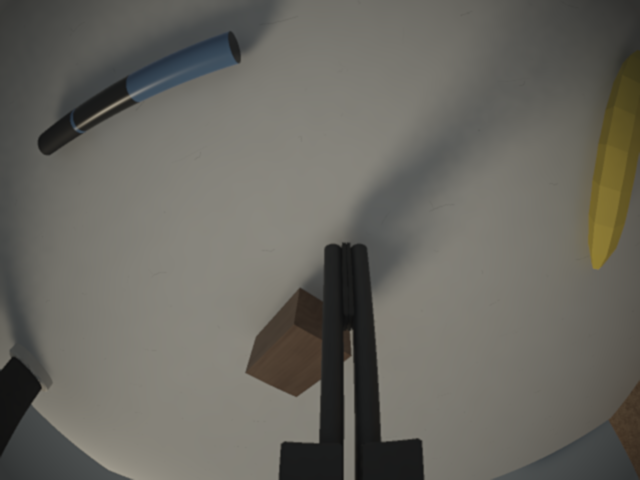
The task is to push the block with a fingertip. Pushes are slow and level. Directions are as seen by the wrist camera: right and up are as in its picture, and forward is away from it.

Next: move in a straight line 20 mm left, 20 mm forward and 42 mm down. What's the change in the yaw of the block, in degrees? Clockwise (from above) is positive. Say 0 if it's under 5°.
0
